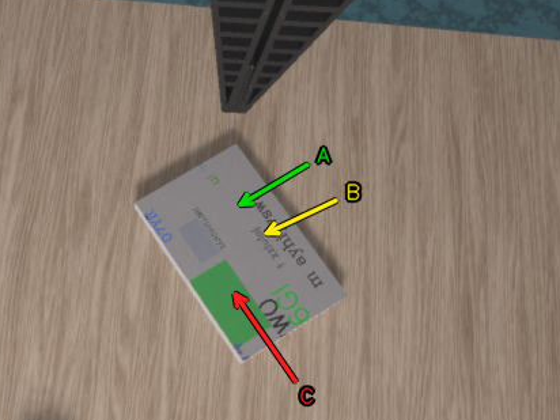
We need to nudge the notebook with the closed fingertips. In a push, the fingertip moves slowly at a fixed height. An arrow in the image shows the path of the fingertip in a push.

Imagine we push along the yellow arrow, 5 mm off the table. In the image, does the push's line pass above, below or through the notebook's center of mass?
Through it

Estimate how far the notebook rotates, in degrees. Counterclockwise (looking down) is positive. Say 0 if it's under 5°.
0
